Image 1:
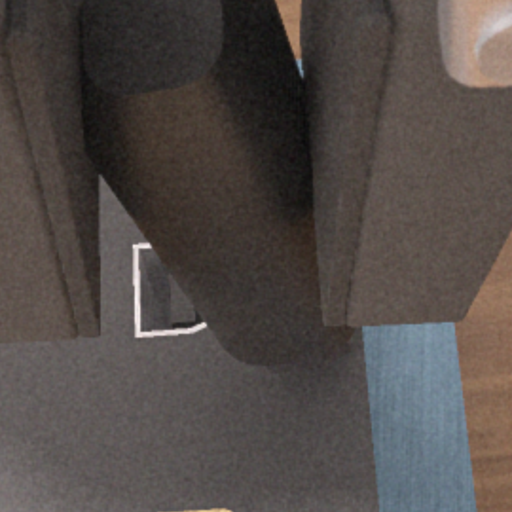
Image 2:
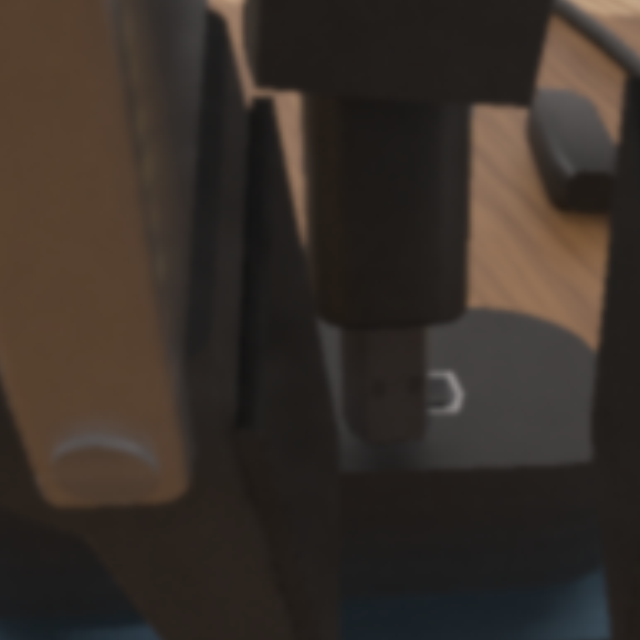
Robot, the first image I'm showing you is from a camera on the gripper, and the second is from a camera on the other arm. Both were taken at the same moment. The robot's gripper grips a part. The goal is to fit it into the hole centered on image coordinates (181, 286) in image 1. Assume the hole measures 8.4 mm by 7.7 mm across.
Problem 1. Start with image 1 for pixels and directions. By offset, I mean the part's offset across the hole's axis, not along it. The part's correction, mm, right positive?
-11 mm
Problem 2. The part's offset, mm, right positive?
11 mm
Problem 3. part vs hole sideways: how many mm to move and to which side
11 mm, left
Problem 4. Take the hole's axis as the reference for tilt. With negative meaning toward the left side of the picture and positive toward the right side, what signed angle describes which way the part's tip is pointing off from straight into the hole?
+8°
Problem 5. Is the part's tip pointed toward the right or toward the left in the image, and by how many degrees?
Toward the right, 8°
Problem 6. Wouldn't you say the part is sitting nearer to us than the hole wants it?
Yes
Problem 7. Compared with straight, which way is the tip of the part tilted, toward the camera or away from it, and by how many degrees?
Away from the camera, 2°
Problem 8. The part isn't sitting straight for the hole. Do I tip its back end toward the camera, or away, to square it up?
Away
